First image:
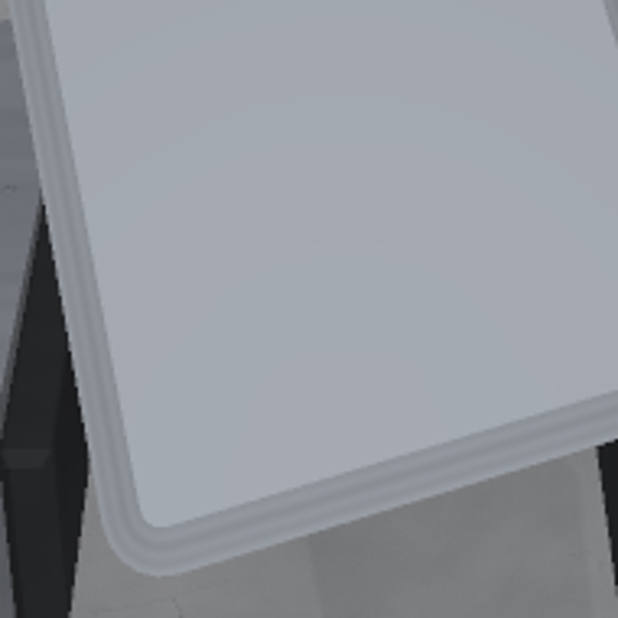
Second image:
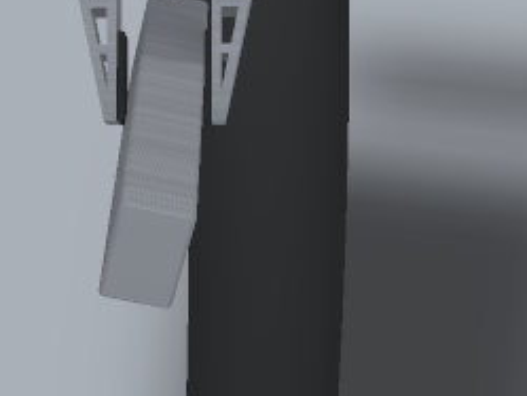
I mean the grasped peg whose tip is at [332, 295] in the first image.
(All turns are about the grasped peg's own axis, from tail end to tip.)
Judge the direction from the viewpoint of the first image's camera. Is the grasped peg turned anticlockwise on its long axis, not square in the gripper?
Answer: Yes
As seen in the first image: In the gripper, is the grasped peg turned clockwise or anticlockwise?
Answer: Anticlockwise
